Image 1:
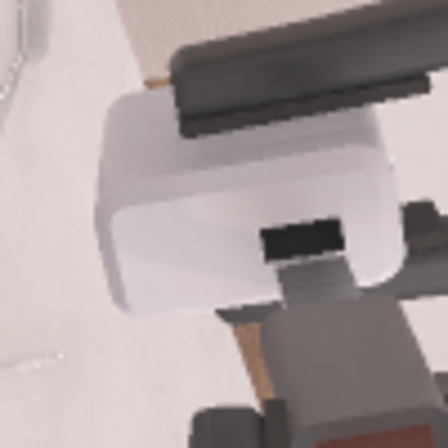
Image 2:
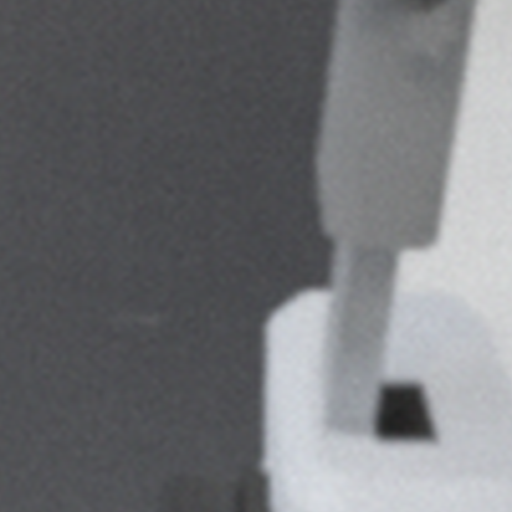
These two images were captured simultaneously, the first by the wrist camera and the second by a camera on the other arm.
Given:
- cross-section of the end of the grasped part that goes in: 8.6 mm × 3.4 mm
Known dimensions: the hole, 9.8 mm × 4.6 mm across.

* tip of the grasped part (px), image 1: [311, 273]
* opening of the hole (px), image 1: [302, 239]
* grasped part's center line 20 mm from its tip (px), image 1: [337, 346]
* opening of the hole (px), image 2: [400, 411]
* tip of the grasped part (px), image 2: [343, 404]
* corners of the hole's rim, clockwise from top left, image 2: [363, 382], [423, 382], [440, 443], [376, 443]
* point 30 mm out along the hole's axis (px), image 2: [425, 18]
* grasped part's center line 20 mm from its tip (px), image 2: [382, 157]
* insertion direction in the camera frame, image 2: [-0.01, 0.92, 0.38]
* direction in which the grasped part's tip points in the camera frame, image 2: [-0.09, 0.89, 0.45]
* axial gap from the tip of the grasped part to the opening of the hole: 0.0008 m
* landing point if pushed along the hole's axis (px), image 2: [343, 413]
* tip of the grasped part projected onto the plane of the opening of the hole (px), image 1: [311, 270]

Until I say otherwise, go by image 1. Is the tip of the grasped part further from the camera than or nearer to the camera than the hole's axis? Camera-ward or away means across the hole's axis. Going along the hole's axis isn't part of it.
further

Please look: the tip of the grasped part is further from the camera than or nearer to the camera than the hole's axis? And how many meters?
0.0043 m further

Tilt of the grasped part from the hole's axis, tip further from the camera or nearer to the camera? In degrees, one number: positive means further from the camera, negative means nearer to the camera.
5

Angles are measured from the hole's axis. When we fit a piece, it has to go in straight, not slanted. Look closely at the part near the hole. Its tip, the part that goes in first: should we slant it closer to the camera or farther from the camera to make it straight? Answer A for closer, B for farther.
A

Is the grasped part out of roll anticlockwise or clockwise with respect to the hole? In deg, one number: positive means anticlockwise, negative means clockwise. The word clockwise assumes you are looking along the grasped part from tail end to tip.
-1

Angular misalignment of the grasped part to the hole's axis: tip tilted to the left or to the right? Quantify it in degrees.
4° left

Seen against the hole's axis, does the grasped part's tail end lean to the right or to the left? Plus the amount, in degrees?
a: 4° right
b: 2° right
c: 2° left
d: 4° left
a
